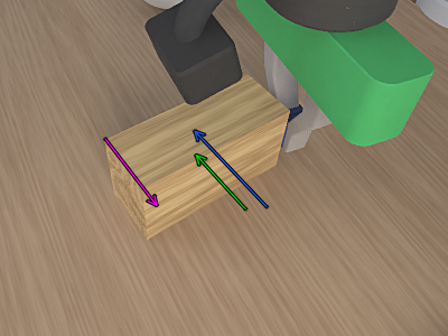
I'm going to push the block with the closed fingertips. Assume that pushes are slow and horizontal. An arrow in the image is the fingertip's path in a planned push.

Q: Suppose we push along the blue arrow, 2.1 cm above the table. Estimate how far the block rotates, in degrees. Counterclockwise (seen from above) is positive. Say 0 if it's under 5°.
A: 55
